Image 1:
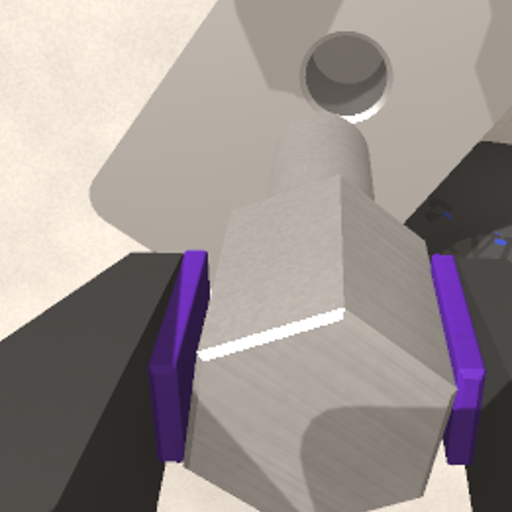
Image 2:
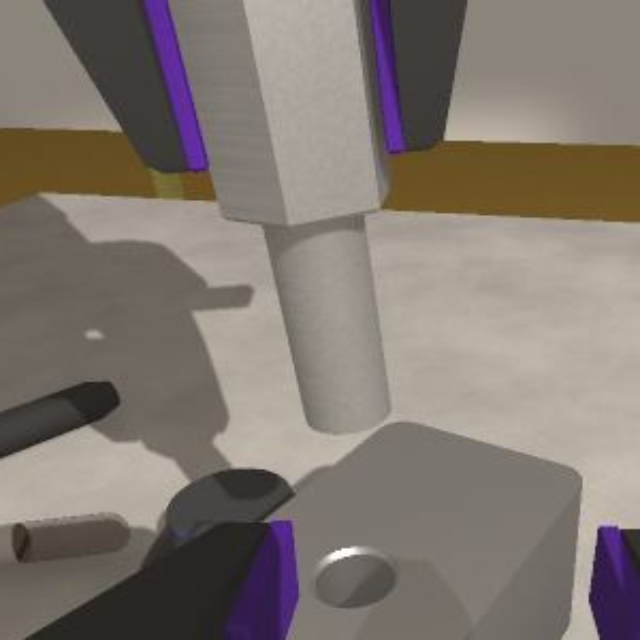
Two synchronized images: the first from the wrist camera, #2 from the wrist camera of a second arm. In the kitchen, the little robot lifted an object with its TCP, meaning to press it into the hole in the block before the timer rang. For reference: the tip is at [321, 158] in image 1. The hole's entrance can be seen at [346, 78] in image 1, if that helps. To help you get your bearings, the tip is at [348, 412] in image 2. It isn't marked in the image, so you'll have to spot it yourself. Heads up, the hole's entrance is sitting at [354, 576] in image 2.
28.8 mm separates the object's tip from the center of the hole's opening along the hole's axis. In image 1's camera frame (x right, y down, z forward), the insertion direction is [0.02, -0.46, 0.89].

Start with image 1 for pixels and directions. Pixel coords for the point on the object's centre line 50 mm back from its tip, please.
[316, 430]

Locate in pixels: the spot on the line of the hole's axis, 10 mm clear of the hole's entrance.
[345, 97]

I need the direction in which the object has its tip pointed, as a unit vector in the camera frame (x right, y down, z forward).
[-0.02, -0.48, 0.88]

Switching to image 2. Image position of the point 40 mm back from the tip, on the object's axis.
[289, 86]

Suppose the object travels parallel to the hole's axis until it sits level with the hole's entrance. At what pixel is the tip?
[370, 565]

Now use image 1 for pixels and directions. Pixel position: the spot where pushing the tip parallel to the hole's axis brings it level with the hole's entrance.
[329, 91]

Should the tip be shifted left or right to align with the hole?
Right

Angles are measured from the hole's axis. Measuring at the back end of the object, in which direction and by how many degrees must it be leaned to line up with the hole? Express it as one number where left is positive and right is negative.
+2°

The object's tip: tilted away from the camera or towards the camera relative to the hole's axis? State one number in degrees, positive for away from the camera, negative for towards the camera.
-1

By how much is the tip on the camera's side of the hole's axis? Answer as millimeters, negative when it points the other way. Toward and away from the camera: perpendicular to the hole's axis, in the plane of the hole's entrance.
-2

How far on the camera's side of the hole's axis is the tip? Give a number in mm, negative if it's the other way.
-2
